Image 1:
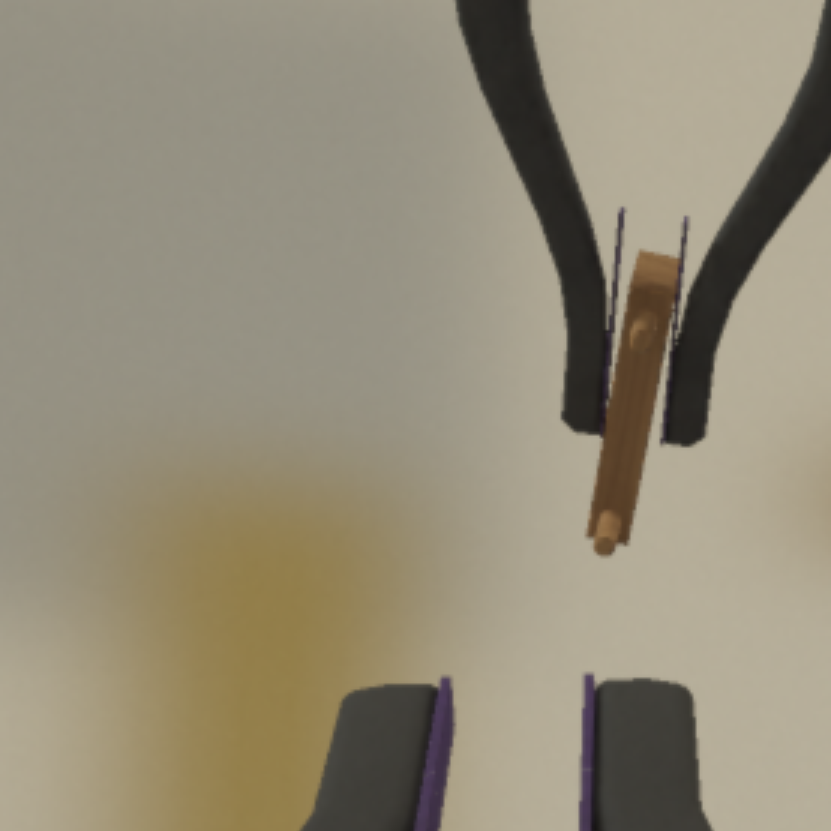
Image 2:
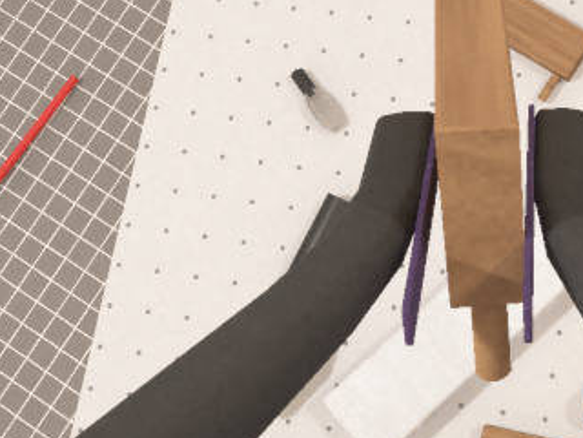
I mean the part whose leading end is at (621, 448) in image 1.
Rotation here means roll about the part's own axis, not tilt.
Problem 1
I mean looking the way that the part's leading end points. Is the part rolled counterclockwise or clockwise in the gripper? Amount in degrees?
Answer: Counterclockwise, 5 degrees

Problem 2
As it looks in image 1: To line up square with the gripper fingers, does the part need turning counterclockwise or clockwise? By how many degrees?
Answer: Counterclockwise, 5 degrees
